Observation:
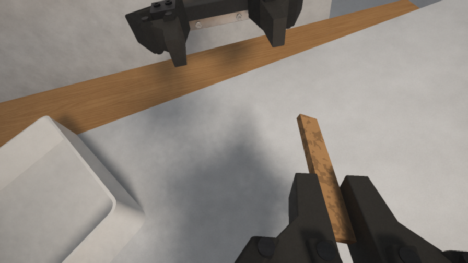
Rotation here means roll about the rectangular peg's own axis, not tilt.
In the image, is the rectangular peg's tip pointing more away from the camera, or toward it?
Away

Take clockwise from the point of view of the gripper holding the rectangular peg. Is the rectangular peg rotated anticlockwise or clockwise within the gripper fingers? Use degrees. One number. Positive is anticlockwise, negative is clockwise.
-21

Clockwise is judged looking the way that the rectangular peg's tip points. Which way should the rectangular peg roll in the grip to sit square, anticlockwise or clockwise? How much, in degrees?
Anticlockwise, 21°
